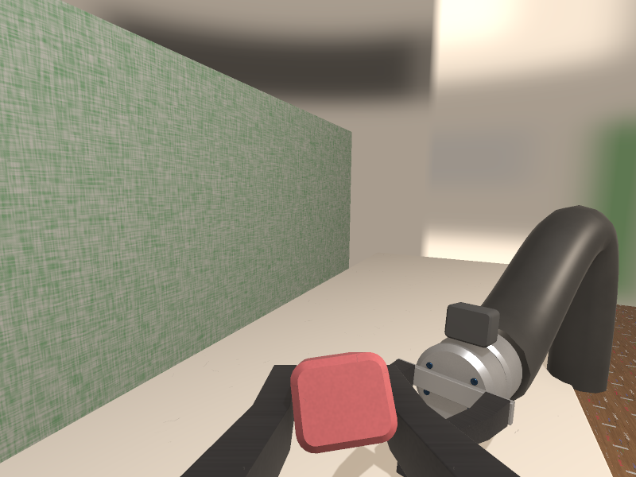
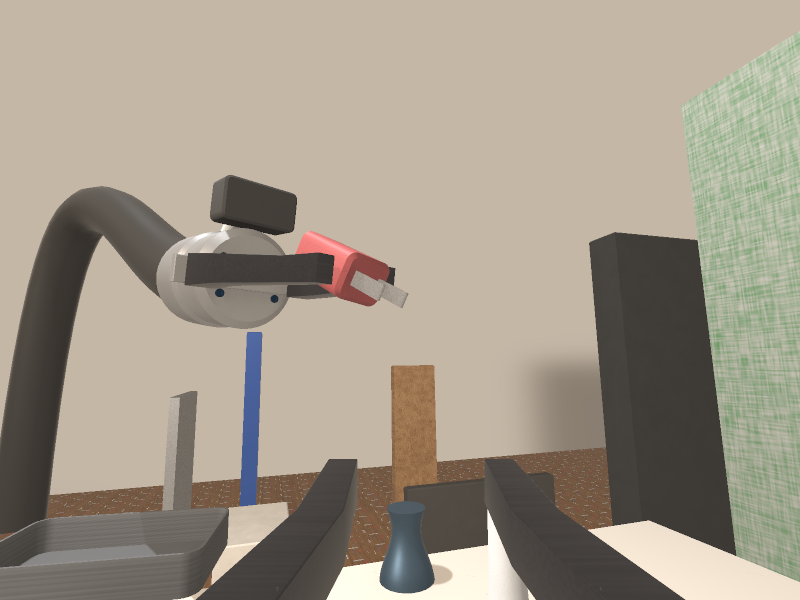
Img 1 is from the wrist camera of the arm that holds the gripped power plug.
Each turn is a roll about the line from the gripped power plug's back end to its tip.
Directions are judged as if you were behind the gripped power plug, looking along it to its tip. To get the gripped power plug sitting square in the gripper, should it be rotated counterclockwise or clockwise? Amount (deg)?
7.8° clockwise
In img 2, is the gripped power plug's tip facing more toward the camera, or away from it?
Toward
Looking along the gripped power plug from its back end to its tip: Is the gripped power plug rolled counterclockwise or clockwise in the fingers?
Counterclockwise
